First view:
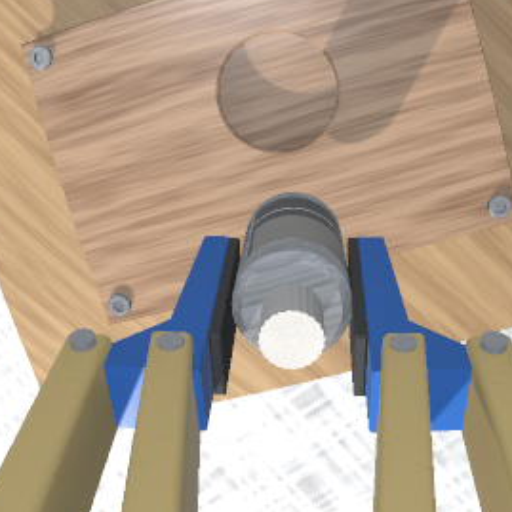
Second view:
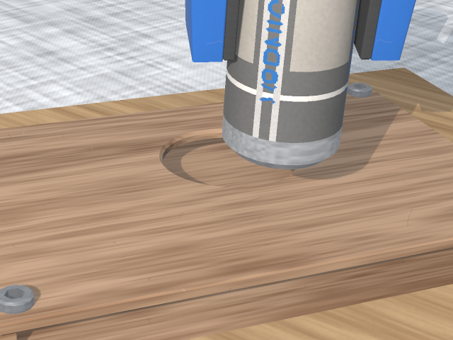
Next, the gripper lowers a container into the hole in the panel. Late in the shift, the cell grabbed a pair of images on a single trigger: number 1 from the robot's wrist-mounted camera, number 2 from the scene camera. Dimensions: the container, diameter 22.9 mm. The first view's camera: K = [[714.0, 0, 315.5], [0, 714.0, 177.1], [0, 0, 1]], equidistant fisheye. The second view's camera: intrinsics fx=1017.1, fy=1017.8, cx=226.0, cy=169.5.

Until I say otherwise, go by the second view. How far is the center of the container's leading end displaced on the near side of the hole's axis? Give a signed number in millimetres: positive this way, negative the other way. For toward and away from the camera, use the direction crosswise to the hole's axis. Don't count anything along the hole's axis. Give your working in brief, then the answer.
Leading end at (279, 146), hole at (229, 156)
Gap along the axis ≈ 17.3 mm
Pushed straight in, it lands at (274, 224)
Its miss has a component of 65.7 px to the near side
Scale that way ≈ 2.02 px/mm
Offset = 65.7 / 2.02 = 32.5 mm
Answer: 32.5
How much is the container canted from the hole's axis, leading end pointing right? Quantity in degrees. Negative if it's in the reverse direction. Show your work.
Leading end at (279, 146)
20 mm back along its center line: (289, 50)
If it were straight, that would be at (286, 47)
The difference has a component of 3.8 px right
At about 5.38 px/mm, that's 3.8 / 5.38 = 0.7 mm
Its tail end leans asin(0.7 / 20) = 2° that way, so its leading end points left
Answer: -2
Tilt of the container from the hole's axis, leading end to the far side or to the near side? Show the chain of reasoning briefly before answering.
If it were straight, the container would be seen about 66° from end-on
It's seen about 63° from end-on
Its tail end leans 66 - 63 = 3° to the near side, so its leading end points to the far side
Answer: Far side
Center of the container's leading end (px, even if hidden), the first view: (293, 235)
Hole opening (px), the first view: (277, 91)
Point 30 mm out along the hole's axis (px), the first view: (270, 100)
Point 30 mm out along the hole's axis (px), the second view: (234, 31)
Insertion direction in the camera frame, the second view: [-0.04, 0.91, 0.42]
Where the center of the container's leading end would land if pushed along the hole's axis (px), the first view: (295, 218)
